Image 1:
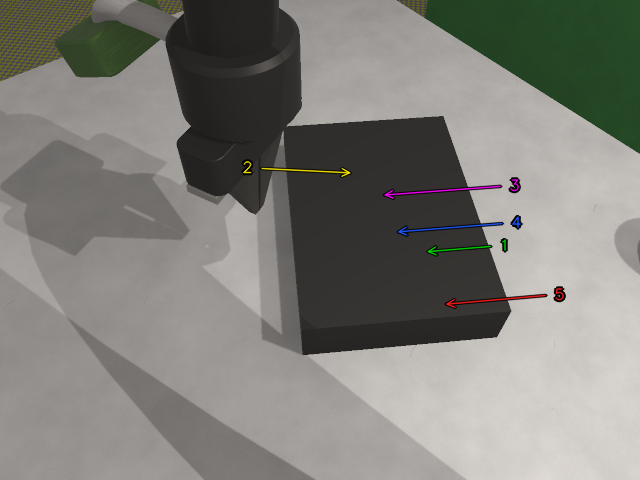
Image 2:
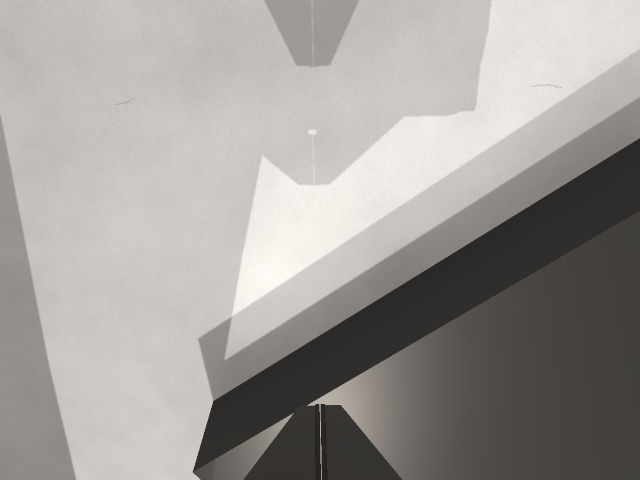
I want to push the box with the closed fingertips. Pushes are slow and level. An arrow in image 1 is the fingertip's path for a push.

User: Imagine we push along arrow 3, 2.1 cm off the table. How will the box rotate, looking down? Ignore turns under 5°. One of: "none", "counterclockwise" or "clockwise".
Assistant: counterclockwise
